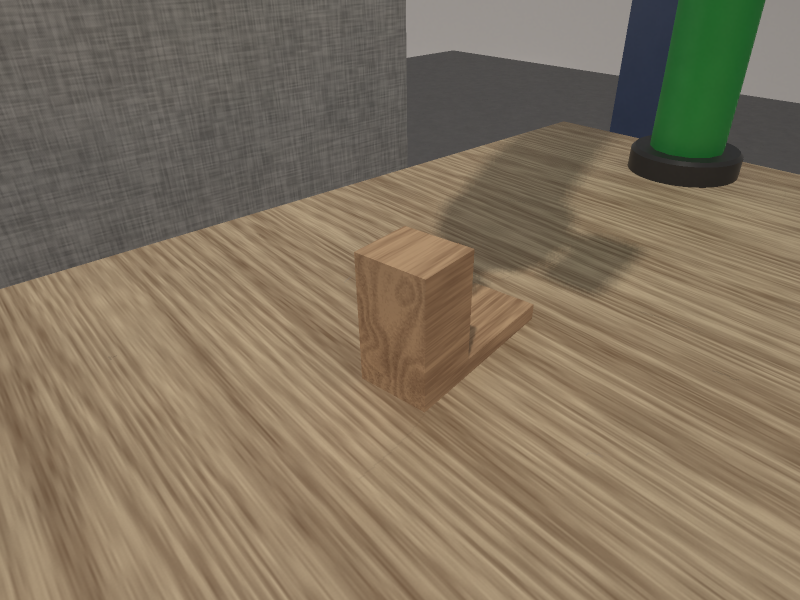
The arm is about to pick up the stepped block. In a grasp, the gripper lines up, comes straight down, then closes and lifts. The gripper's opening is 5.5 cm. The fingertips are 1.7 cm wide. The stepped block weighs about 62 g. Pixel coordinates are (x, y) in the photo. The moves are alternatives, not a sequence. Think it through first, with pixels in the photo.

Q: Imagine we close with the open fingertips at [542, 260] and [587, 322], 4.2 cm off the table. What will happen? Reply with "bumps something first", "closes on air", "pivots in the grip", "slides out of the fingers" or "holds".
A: Way in: clear.
Between the pads: nothing. They close 3.4 cm to the side of it.
Answer: closes on air

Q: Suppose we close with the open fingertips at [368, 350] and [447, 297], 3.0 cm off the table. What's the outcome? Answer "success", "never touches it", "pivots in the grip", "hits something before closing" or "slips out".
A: Way in: clear.
The fingers overlap it by 3.7 cm from their tips.
Width at the pads: 3.2 cm
Once gripped, the pads press on it head-on.
Weight: about 62 g
Center of mass: [427, 319], 1.1 cm horizontally from the middle of where it's gripped
The pads can hold that.
Answer: success

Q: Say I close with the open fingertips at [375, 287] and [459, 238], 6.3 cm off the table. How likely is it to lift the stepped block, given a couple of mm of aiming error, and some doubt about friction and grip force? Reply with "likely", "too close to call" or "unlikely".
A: Way in: clear.
The fingers overlap it by 0.4 cm from their tips.
Width at the pads: 3.2 cm
Once gripped, the pads press on it head-on.
Weight: about 62 g
Center of mass: [427, 319], 1.1 cm horizontally from the middle of where it's gripped
The pads can hold that.
Answer: likely

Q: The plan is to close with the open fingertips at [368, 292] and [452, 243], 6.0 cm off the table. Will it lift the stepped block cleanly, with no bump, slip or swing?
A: Way in: clear.
The fingers overlap it by 0.7 cm from their tips.
Width at the pads: 3.2 cm
Once gripped, the pads press on it head-on.
Weight: about 62 g
Center of mass: [427, 319], 1.0 cm horizontally from the middle of where it's gripped
The pads can hold that.
Answer: Yes.

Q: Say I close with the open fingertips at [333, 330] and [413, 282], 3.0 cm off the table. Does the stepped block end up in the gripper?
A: Way in: clear.
The fingers overlap it by 3.7 cm from their tips.
Width at the pads: 3.2 cm
Once gripped, the pads press on it head-on.
Weight: about 62 g
Center of mass: [427, 319], 2.1 cm horizontally from the middle of where it's gripped
The pads can hold that.
Answer: Yes
